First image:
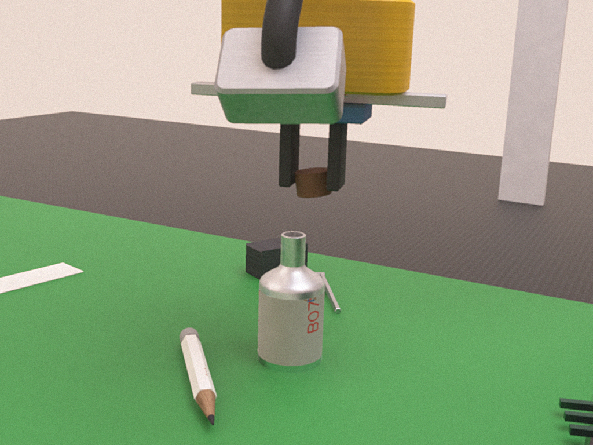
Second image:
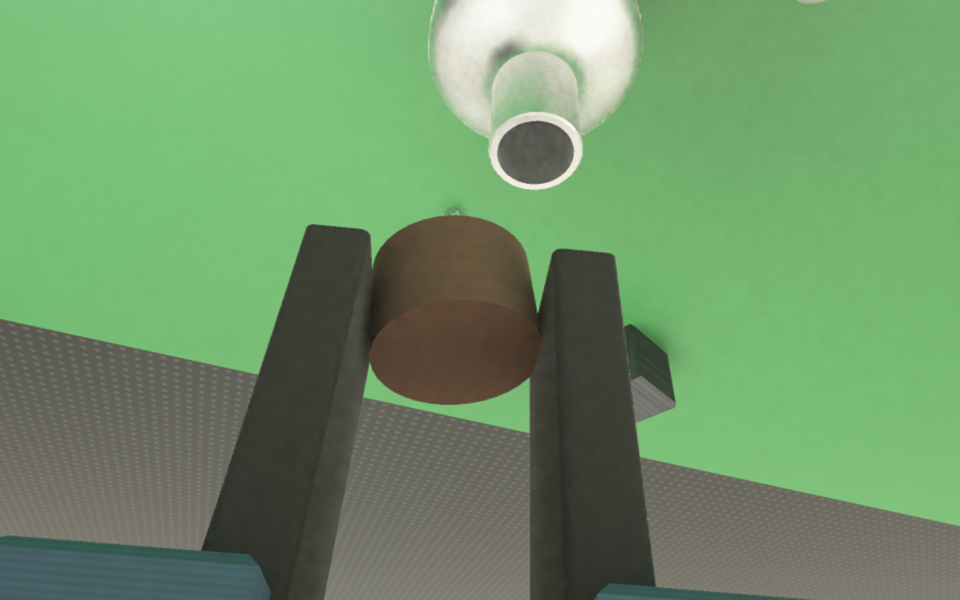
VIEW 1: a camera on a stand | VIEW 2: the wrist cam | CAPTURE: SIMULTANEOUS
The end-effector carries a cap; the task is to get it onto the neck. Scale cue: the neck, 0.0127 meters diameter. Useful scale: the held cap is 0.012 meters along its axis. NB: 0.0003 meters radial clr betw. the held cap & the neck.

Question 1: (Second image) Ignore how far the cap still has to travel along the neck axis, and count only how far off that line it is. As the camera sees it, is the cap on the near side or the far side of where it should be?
the far side
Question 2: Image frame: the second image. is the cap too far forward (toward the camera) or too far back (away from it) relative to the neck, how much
too far back, 1.2 mm
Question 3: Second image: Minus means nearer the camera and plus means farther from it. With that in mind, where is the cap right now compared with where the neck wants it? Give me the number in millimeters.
+1.2 mm
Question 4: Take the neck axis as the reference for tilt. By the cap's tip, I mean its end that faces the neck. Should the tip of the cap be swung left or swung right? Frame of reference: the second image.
It should be swung right.
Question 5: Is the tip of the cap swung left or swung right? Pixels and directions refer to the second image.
It's swung left.
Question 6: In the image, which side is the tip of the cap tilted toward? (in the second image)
Left
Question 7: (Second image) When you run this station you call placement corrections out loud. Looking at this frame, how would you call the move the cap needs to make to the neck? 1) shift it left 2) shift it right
2
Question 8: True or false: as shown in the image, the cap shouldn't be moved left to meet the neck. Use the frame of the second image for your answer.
True
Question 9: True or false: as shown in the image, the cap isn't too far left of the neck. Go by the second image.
False
